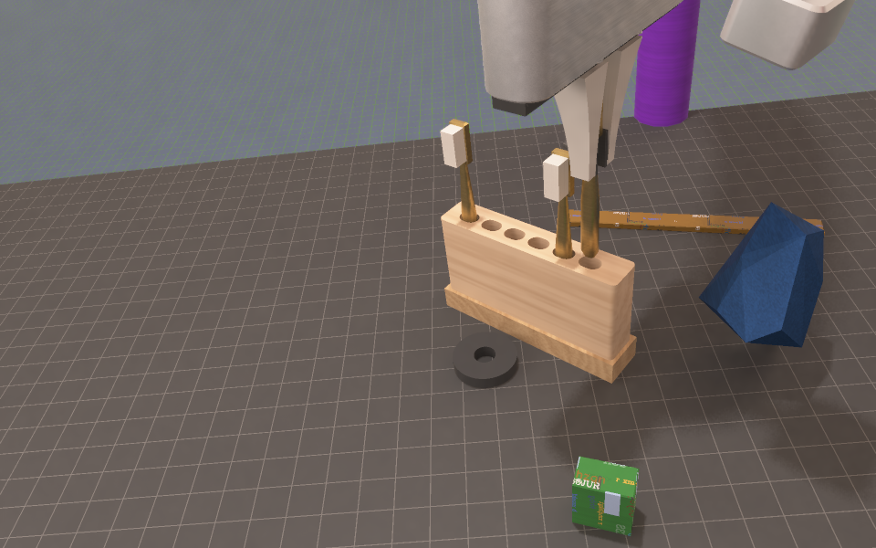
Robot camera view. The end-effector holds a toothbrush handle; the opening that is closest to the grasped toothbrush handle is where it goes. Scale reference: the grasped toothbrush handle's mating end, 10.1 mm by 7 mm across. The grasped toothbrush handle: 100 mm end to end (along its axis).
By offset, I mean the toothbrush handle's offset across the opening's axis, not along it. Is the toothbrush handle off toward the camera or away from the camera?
away from the camera
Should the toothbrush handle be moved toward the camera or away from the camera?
toward the camera
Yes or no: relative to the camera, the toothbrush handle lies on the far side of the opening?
Yes
